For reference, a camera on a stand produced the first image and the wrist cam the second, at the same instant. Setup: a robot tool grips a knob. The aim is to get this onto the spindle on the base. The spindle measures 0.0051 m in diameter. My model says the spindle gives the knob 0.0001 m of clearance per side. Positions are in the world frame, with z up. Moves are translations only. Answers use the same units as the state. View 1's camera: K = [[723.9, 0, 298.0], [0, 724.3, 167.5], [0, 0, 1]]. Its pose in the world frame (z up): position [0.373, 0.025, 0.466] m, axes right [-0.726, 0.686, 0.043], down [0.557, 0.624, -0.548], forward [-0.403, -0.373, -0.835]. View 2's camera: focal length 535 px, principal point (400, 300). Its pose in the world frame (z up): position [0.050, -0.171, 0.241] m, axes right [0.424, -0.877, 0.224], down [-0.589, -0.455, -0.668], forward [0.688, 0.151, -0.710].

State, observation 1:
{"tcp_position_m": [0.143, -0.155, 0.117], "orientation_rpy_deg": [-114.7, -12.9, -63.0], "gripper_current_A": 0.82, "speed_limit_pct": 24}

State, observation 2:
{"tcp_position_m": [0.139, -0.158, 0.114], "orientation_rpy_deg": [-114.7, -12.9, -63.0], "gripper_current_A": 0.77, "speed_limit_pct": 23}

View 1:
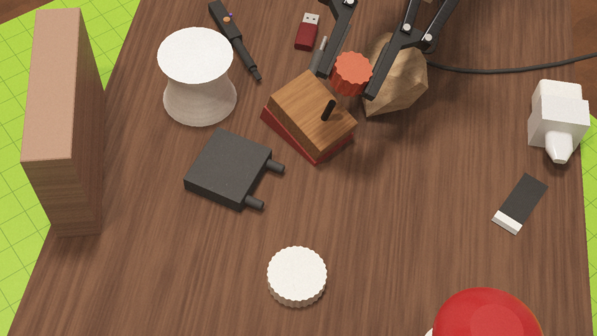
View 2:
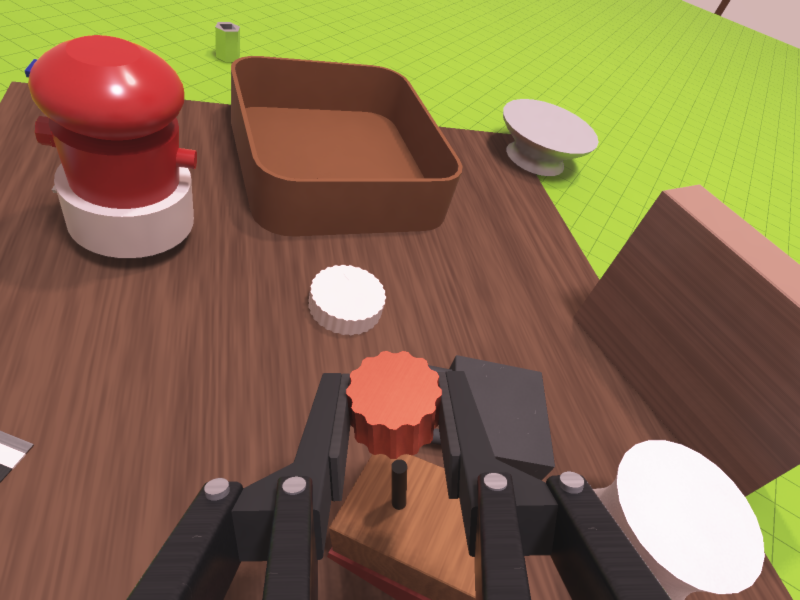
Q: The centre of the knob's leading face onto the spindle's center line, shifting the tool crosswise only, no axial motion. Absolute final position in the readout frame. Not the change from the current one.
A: [0.142, -0.158, 0.114]

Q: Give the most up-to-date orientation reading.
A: [-114.7, -12.9, -63.0]

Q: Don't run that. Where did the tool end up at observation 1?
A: [0.143, -0.155, 0.117]
